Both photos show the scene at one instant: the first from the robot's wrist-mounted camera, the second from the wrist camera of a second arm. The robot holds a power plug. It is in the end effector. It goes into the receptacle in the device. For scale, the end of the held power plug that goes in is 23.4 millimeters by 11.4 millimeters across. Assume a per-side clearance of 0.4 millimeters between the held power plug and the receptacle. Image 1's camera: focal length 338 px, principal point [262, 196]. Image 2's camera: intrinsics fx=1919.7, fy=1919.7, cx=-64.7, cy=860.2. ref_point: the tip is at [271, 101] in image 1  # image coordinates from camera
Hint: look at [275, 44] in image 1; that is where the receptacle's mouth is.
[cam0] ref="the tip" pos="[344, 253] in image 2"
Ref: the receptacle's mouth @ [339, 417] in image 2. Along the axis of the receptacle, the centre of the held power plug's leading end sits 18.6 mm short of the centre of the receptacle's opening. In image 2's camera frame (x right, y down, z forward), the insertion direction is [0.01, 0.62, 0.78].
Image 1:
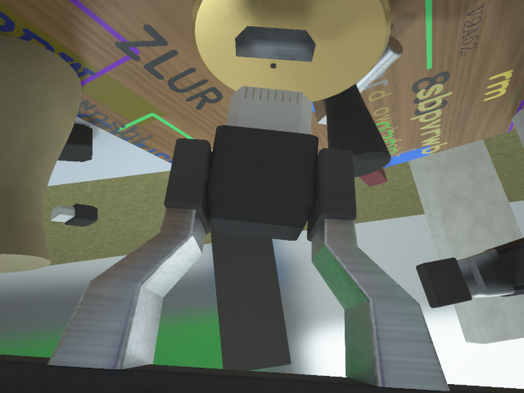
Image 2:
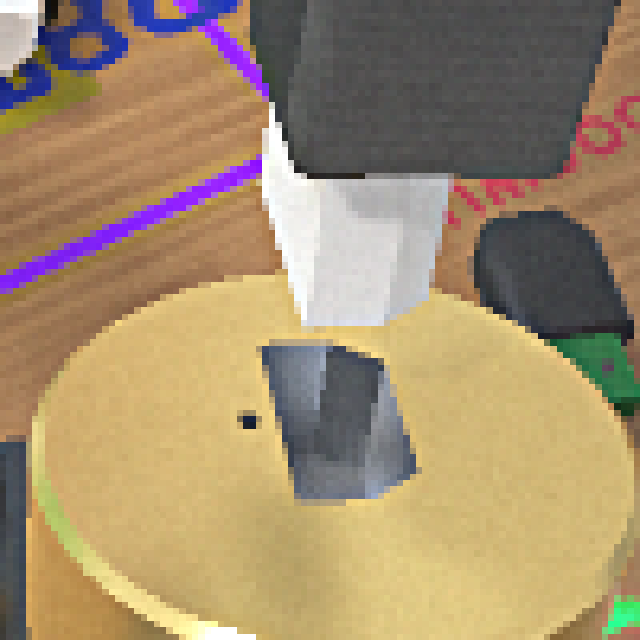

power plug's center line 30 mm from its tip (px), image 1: [260, 198]
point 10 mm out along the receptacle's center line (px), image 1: [273, 71]
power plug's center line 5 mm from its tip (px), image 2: [352, 202]
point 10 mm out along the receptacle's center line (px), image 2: [355, 332]
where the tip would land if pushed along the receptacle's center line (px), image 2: [315, 418]
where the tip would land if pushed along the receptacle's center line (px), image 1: [274, 50]
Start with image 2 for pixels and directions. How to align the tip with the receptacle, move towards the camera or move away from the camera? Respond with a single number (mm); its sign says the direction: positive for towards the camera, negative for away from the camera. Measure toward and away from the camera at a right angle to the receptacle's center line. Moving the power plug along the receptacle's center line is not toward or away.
-0.7
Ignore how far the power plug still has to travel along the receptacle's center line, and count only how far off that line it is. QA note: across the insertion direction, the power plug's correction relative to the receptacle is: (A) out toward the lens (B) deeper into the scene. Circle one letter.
B
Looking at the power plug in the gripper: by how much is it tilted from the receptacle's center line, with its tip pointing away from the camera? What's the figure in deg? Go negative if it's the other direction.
-2
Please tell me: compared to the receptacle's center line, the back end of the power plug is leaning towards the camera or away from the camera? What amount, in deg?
away, 2°
